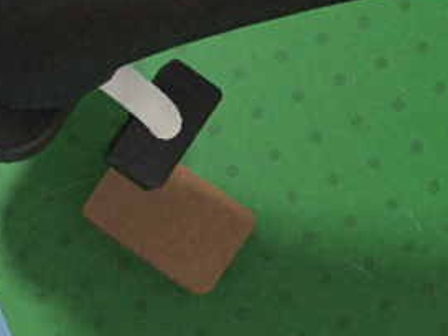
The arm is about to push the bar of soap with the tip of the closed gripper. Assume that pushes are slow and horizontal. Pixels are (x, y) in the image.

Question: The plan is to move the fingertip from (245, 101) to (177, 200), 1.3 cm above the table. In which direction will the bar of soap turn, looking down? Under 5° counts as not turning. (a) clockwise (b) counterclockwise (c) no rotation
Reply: c
